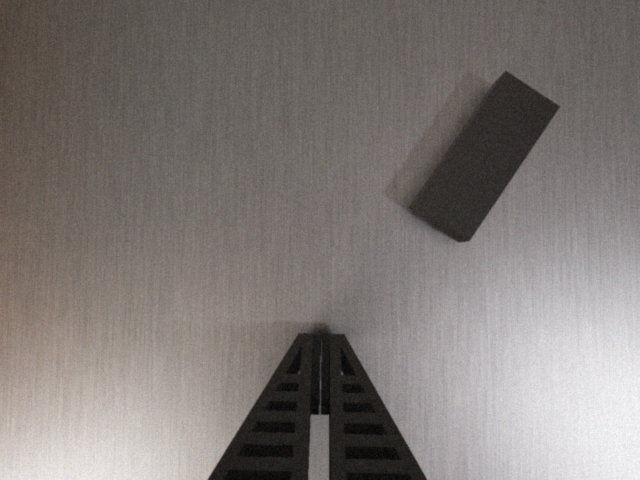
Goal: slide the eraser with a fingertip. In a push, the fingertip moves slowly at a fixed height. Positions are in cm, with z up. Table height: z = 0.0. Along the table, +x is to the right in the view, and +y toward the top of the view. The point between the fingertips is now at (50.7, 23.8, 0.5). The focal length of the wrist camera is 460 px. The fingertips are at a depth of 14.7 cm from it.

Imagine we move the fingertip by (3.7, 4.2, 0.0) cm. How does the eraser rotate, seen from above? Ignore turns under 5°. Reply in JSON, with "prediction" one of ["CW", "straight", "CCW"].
{"prediction": "straight"}
